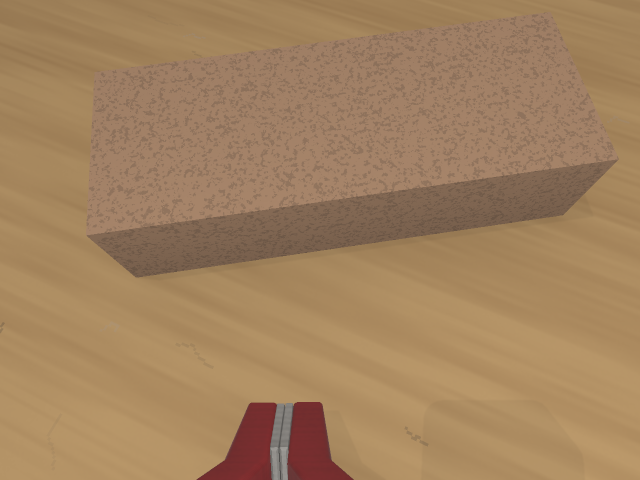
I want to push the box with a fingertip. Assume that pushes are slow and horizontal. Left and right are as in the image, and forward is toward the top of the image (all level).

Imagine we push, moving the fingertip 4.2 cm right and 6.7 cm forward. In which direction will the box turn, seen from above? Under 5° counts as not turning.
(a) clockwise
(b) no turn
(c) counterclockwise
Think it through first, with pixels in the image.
The push goes from [286, 432] to [442, 176].
In the image, it goes mostly up.
The center of mass is at [339, 147]. Projected to the push's height, it's at [339, 154].
The push's line passes right of the center of mass.
Pushing up, right of the center of mass, turns it counterclockwise.
Answer: c
